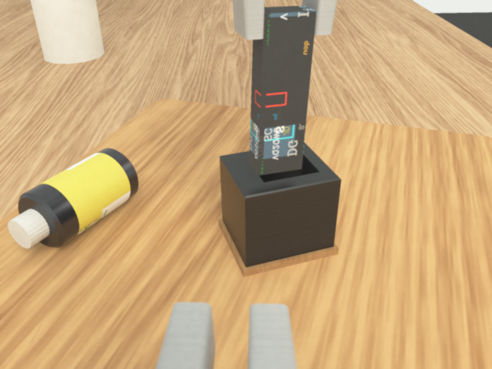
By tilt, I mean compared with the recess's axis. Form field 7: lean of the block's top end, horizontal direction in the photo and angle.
Right, 1.8°

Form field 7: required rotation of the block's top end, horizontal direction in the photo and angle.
Left, 1.8°

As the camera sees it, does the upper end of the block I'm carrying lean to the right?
Yes

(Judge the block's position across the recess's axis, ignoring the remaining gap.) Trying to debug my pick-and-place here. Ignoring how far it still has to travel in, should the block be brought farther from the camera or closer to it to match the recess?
Farther

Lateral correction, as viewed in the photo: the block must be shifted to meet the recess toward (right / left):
Right

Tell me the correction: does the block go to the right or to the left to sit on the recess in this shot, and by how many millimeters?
To the right, 4.8 millimeters
